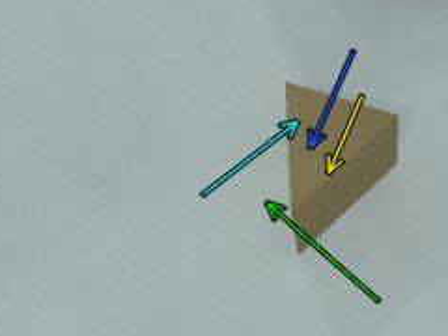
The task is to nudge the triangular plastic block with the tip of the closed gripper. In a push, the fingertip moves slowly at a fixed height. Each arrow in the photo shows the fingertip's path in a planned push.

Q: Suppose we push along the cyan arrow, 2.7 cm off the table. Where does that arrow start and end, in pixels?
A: From (203, 194) to (297, 122)

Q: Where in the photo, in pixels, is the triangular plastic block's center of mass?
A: (327, 159)

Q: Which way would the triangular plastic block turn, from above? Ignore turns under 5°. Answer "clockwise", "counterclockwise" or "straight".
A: clockwise
